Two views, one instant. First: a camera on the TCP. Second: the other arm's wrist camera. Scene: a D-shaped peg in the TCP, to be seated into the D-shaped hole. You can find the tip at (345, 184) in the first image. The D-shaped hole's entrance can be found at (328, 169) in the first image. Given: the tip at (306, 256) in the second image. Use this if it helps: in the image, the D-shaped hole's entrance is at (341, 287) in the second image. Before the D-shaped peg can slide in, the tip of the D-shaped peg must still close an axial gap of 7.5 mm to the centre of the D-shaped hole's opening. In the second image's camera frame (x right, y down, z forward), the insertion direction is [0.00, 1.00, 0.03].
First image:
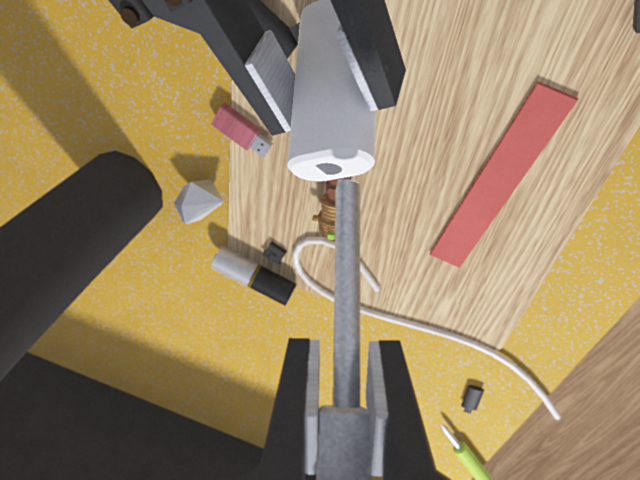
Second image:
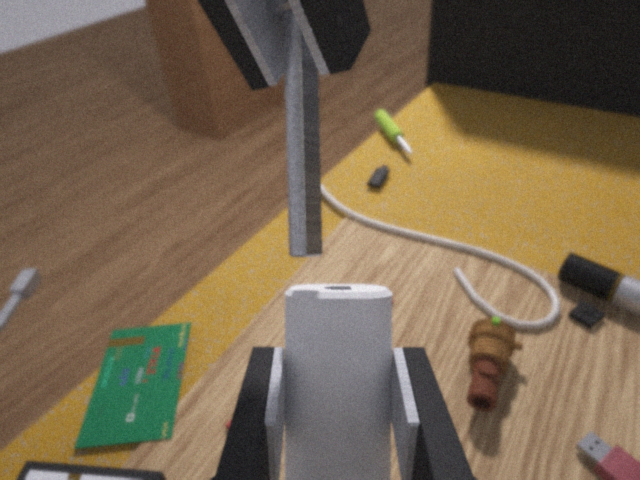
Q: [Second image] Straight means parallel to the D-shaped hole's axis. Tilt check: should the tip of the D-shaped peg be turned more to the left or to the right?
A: left

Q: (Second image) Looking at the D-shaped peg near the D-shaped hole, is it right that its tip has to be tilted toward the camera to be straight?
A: No

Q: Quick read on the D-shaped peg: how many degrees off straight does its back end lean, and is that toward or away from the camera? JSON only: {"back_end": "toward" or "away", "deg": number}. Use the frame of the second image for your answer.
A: {"back_end": "away", "deg": 2}

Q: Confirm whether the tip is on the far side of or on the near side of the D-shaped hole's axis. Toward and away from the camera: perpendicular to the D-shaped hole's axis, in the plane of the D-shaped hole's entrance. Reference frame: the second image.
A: Near side

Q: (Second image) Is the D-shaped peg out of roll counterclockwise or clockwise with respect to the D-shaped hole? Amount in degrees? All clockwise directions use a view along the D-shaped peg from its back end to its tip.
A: Clockwise, 32°
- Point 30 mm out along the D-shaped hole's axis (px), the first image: (321, 276)
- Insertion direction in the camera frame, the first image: [0.06, -0.96, 0.28]
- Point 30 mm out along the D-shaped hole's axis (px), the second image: (341, 157)
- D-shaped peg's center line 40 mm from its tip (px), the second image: (302, 76)
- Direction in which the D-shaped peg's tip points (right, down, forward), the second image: [0.02, 1.00, 0.00]
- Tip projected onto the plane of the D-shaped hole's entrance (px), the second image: (306, 290)
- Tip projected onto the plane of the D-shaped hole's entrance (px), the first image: (346, 157)
